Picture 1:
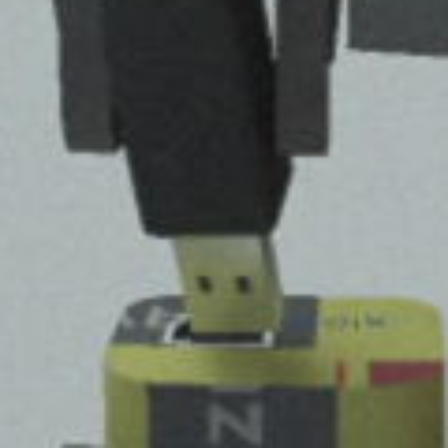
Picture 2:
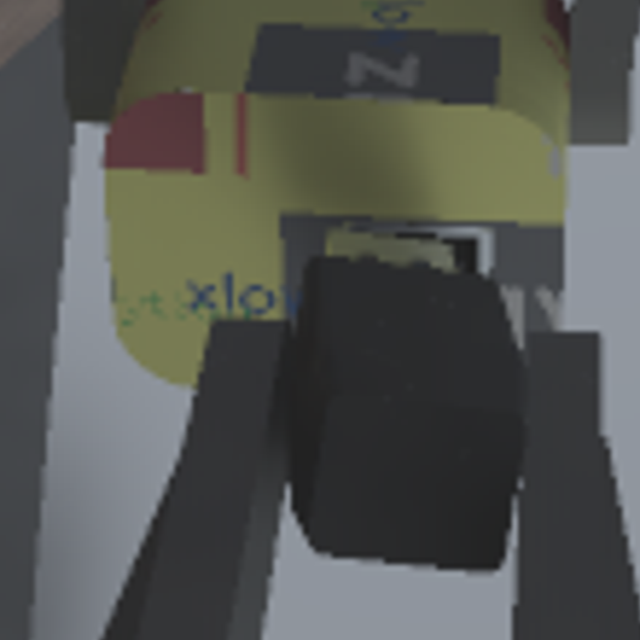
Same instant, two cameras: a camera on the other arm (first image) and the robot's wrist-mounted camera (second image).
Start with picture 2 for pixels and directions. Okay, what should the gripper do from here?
Swing the gripped USB-B plug's tail end 5.4 deg to the left and 19.6 deg further from the camera, pivoting on its tip. Twist it 8.3 deg anticlockwise, as seen from its tail end. Move the gripped USB-B plug 2.3 mm to the right and 0.9 mm further from the camera. Then guide it straight in.

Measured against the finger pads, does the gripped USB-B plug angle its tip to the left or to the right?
left
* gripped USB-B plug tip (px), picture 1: (241,309)
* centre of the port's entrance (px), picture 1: (220,329)
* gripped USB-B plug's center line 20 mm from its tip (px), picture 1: (205,129)
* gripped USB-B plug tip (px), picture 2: (381,286)
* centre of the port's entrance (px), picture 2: (416,279)
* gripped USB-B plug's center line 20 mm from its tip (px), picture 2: (399,386)
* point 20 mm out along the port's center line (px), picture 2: (395,468)
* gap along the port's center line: 2.4 mm
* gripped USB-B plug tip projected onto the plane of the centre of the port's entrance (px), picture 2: (383,265)
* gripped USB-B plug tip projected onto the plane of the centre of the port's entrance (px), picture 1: (242,333)
